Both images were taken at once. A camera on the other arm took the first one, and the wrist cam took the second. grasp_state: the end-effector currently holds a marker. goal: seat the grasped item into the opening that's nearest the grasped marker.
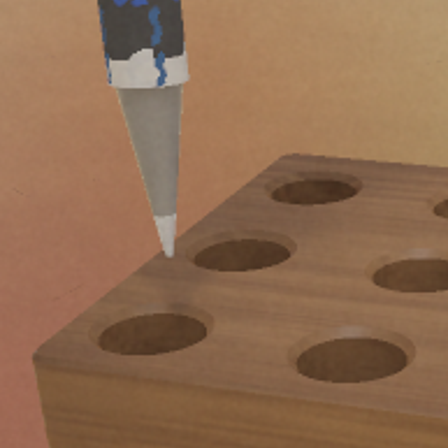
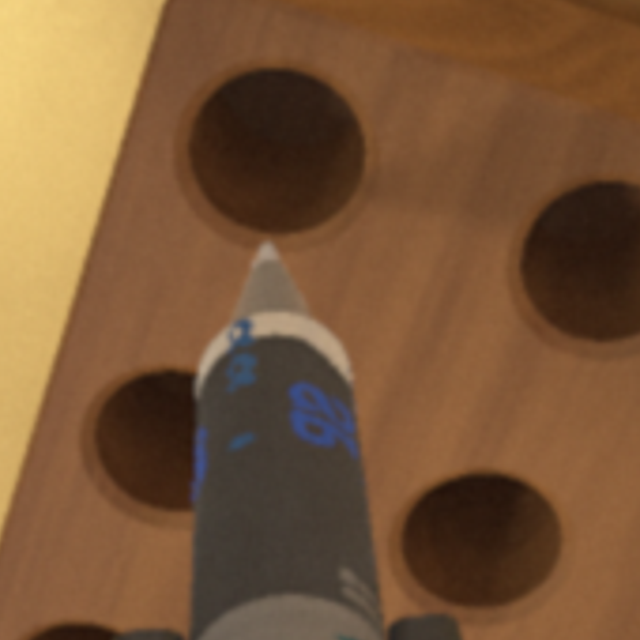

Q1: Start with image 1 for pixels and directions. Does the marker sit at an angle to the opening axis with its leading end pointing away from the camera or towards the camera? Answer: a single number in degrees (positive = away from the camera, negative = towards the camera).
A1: -6

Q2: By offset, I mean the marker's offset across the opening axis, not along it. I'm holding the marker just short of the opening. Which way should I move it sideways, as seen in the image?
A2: Left.
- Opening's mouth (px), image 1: (151, 327)
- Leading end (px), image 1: (169, 255)
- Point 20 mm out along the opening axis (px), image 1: (137, 223)
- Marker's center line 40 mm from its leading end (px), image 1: (141, 20)
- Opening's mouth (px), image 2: (275, 157)
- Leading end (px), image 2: (267, 249)
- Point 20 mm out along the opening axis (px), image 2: (259, 228)
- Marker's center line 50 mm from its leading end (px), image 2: (280, 497)
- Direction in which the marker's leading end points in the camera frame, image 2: [0.09, -0.34, 0.93]
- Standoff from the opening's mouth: 13.9 mm
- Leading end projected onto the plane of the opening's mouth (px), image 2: (278, 198)
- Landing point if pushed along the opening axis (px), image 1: (178, 326)

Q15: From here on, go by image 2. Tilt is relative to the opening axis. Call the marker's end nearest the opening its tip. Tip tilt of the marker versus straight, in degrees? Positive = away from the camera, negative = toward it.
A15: +2°

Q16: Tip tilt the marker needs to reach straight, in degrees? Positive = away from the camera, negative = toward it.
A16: -2°
